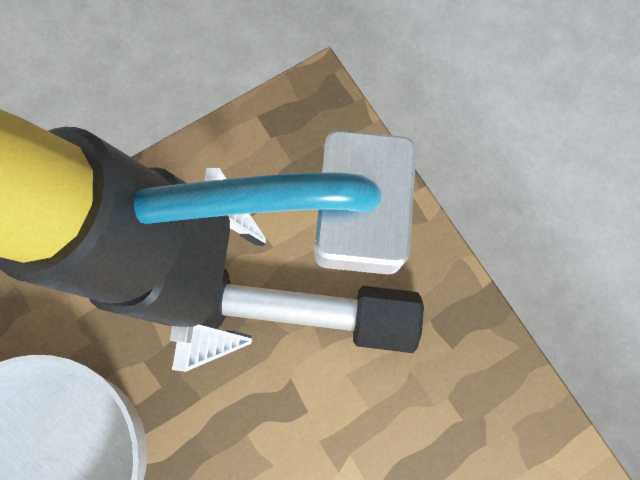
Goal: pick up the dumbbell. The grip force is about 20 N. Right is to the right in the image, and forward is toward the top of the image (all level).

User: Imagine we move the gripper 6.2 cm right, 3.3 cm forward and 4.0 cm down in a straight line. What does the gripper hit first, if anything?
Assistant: Nothing
